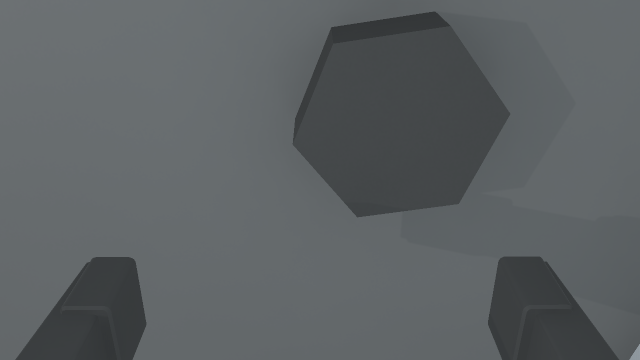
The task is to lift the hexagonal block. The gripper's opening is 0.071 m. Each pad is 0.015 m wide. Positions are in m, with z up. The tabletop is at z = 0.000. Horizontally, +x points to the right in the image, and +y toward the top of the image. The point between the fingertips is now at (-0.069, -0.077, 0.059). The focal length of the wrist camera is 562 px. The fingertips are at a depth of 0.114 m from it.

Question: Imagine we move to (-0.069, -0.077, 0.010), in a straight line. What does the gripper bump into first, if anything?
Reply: The hexagonal block

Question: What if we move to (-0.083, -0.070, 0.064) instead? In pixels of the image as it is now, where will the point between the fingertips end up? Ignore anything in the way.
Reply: (244, 275)

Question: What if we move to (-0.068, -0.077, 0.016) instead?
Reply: (322, 192)
